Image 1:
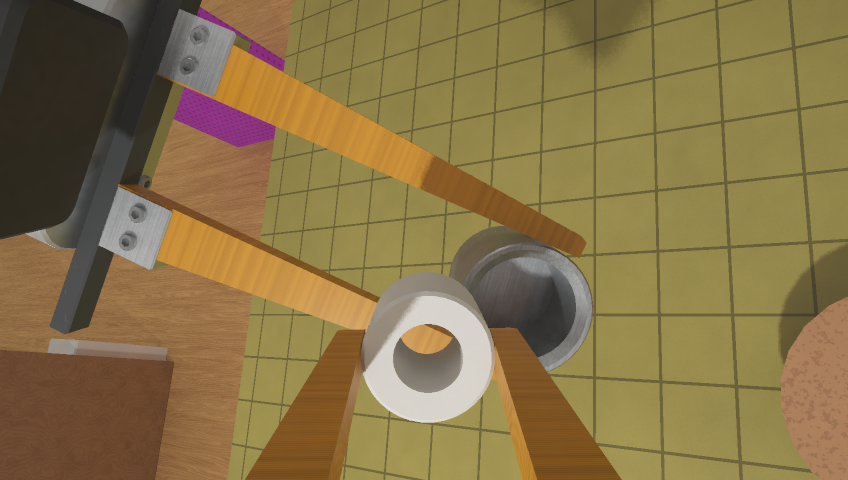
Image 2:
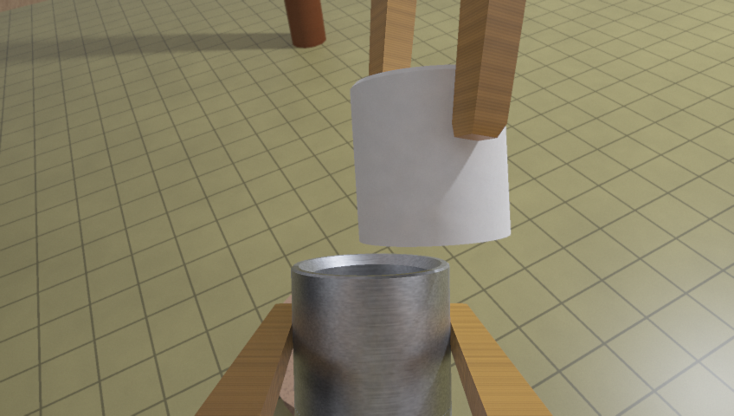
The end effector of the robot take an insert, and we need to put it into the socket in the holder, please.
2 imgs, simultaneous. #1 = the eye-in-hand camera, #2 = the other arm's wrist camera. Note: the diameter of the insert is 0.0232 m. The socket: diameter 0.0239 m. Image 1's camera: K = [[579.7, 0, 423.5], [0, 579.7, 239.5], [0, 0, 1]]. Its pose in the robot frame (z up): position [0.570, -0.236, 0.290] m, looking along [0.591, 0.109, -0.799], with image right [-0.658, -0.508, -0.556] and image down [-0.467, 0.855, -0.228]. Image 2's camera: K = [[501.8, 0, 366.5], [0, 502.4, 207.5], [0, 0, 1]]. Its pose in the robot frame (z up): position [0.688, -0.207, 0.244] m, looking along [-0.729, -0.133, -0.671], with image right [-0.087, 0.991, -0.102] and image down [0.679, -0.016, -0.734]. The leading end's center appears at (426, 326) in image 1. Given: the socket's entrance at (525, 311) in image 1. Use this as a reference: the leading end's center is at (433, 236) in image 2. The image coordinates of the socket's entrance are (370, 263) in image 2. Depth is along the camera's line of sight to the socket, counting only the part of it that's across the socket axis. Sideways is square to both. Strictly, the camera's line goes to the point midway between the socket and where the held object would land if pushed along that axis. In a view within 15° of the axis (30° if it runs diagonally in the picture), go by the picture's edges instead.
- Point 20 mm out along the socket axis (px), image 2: (367, 160)
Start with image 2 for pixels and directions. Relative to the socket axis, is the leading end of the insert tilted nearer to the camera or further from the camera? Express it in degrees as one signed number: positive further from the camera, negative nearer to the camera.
1
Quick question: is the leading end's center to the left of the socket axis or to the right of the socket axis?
Right
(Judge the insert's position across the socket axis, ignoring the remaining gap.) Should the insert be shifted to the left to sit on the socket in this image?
Yes
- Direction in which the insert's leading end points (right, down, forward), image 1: [0.00, -0.09, 1.00]
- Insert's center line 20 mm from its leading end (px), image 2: (426, 106)
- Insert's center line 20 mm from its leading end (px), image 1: (427, 352)
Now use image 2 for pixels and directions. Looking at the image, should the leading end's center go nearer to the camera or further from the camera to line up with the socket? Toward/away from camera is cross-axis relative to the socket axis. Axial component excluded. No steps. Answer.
Further
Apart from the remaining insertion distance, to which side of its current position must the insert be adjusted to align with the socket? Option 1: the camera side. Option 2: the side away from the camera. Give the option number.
2
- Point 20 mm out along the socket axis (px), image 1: (544, 337)
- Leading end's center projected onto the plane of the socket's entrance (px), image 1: (426, 317)
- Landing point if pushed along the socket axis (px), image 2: (434, 280)
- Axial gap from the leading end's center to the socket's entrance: 7 mm
